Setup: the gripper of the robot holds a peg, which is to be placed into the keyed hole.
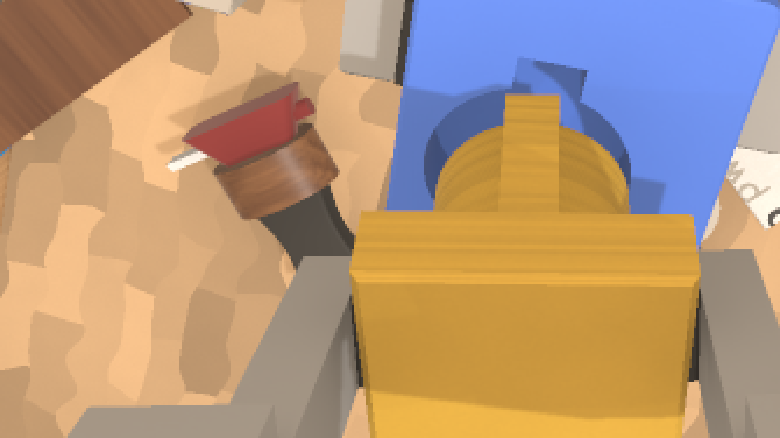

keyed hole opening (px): (527, 174)
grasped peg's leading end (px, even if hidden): (532, 196)
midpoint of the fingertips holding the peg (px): (530, 293)
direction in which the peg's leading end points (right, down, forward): [-0.03, -0.65, 0.76]
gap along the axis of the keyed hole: 2.7 mm
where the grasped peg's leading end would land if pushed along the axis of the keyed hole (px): (533, 186)
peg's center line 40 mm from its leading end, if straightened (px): (516, 388)
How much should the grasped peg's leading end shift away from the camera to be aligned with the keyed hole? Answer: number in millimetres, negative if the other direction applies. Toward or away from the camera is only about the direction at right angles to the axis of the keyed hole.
-2.2
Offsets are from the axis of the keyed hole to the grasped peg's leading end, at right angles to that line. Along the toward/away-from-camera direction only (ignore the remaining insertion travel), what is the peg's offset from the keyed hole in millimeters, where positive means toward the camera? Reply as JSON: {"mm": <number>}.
{"mm": -2.2}
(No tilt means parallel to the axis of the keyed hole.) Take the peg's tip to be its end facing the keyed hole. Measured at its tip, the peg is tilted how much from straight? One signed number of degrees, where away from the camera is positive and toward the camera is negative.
+2°
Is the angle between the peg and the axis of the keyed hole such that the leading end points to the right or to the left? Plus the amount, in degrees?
left, 2°
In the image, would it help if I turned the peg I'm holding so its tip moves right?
Yes
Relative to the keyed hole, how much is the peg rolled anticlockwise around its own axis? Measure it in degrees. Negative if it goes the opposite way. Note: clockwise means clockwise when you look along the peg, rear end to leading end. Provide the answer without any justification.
10
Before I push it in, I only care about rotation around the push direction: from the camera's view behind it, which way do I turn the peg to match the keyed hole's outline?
Clockwise
